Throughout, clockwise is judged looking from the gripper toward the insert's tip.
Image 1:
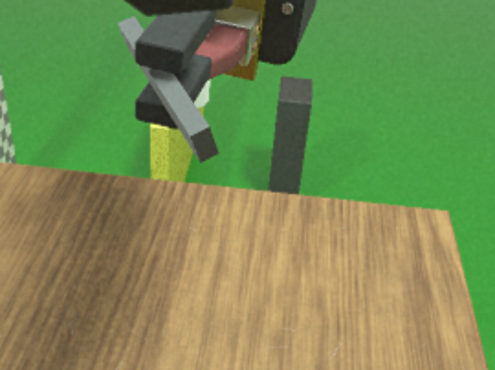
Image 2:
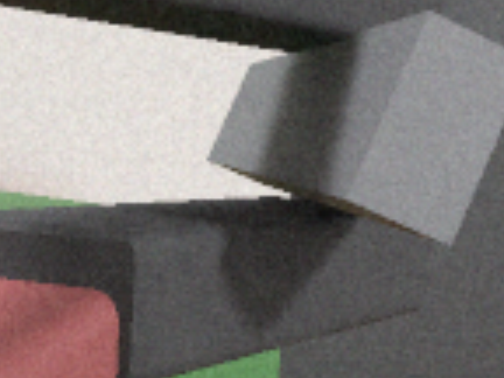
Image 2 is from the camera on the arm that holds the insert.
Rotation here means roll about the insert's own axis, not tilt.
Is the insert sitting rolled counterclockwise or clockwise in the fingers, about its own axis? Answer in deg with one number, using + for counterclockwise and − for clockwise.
-21
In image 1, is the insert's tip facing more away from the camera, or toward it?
toward
